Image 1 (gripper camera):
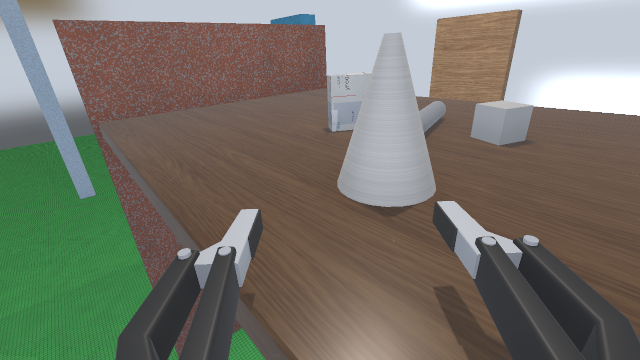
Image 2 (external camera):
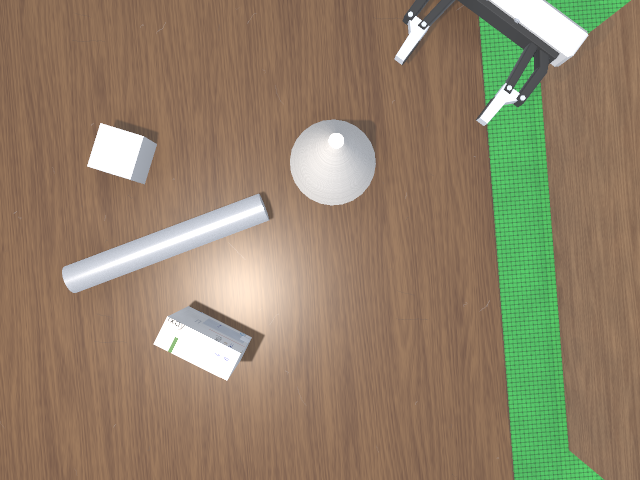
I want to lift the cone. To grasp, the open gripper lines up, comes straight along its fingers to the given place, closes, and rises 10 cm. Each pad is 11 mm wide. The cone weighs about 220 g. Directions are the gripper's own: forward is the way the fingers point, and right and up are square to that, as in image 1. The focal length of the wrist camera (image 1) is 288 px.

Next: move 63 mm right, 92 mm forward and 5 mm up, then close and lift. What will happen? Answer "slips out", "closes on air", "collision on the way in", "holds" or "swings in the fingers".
collision on the way in
